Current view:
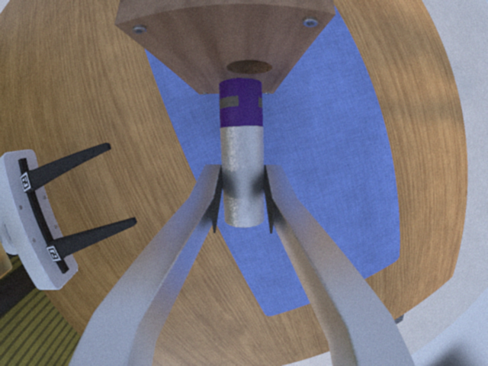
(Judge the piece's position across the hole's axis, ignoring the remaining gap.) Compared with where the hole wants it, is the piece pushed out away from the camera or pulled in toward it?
Pushed out
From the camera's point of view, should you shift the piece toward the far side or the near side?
The near side
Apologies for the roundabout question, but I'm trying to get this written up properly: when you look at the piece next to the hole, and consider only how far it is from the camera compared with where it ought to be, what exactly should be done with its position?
Move it closer to the camera
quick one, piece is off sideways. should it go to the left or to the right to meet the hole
to the right
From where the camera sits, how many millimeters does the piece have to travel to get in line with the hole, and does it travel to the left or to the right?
4.4 mm, to the right
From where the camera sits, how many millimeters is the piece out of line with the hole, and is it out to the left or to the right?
4.4 mm, to the left
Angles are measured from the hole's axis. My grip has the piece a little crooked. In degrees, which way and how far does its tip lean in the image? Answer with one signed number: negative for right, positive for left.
2°
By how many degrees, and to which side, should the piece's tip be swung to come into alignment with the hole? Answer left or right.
2 degrees, right
